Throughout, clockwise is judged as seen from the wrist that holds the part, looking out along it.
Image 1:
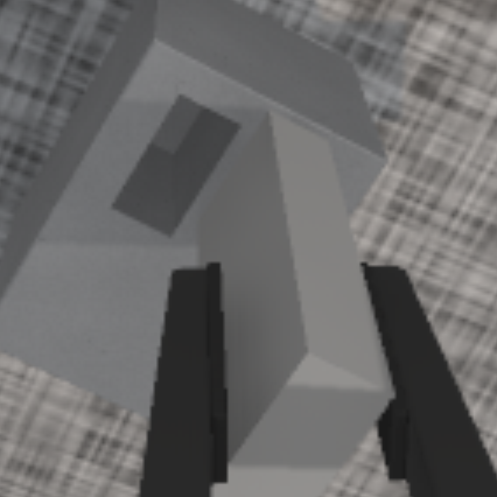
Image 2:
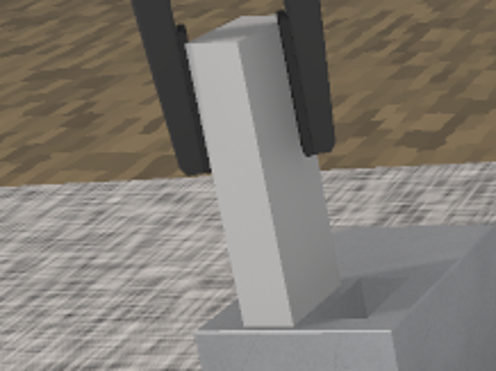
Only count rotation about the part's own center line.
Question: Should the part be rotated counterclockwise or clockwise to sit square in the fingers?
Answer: counterclockwise
